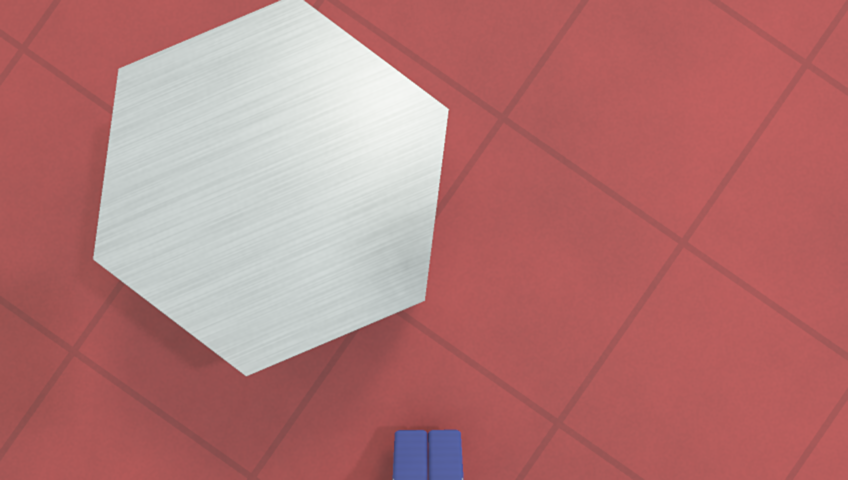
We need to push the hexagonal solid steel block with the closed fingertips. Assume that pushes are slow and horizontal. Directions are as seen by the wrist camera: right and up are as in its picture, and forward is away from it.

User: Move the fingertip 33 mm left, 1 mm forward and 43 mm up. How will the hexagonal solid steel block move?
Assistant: It slides, and turns clockwise by about 25° (seen from above).
